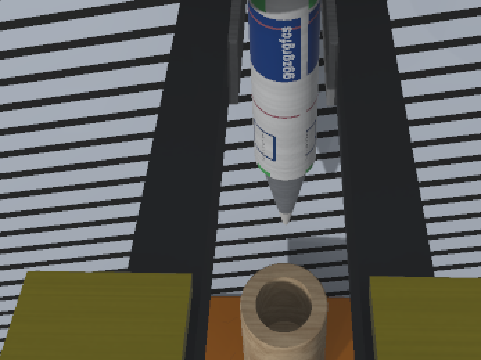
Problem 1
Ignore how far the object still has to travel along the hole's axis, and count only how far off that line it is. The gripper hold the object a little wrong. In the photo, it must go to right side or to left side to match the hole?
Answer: Left side
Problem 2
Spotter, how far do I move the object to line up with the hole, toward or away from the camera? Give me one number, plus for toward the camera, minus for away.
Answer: +6 mm
